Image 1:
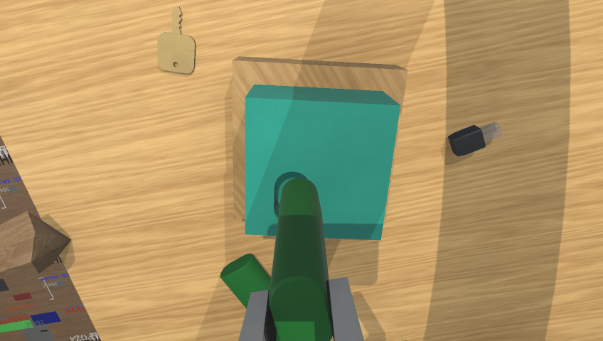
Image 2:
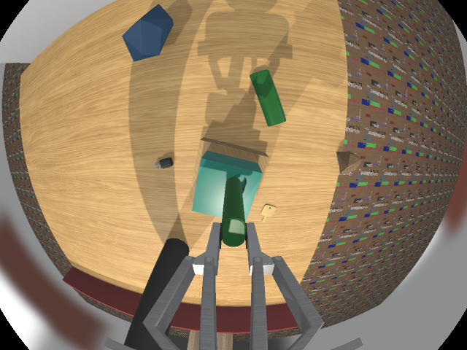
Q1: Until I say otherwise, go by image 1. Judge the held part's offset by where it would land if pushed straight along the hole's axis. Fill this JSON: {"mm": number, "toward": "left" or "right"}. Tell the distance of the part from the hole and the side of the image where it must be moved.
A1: {"mm": 6.2, "toward": "left"}
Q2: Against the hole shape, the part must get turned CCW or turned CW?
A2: CW
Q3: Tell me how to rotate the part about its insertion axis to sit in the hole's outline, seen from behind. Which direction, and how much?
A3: Clockwise, 14 degrees
